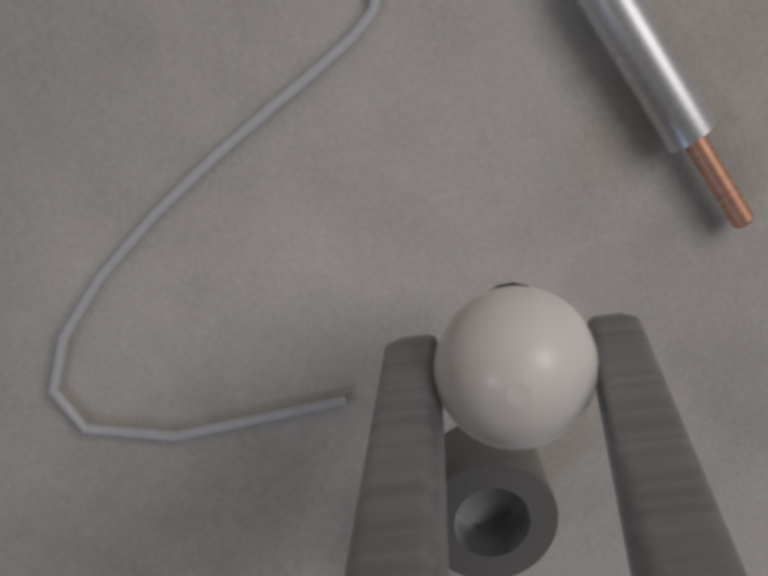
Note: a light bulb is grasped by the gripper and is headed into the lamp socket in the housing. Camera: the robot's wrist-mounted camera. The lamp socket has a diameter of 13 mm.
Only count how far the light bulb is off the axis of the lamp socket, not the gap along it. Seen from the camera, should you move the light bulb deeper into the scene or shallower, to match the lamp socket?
Deeper
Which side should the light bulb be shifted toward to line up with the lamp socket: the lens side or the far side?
the far side
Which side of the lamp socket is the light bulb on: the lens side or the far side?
the lens side
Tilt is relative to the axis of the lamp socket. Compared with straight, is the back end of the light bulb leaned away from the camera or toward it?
Toward the camera
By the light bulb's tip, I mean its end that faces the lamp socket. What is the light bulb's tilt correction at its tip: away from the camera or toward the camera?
The tip needs 3° toward the camera.
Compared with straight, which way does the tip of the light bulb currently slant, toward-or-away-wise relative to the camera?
Away from the camera
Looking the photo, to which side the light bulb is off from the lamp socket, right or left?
Right
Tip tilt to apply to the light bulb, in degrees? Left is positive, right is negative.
+5°
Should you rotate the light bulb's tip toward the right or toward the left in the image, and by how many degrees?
Toward the left, 5°
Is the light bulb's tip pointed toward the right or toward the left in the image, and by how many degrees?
Toward the right, 5°
